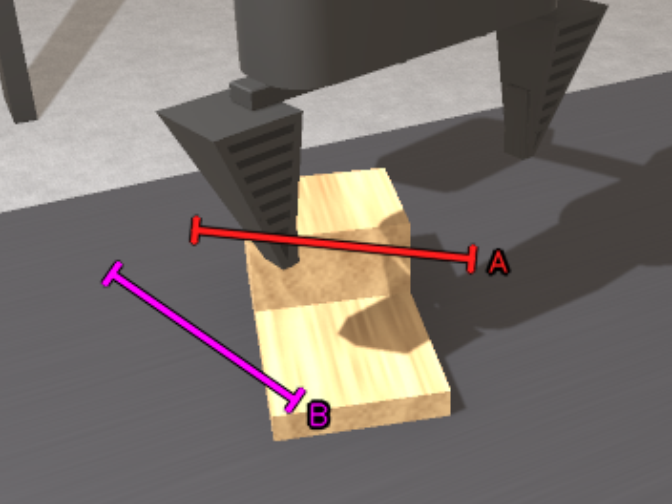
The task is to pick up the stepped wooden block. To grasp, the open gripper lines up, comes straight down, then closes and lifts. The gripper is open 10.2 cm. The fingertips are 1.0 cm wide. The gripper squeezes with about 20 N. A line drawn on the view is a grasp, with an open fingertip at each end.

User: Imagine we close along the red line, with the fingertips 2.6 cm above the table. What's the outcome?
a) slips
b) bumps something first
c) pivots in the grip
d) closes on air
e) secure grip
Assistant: e
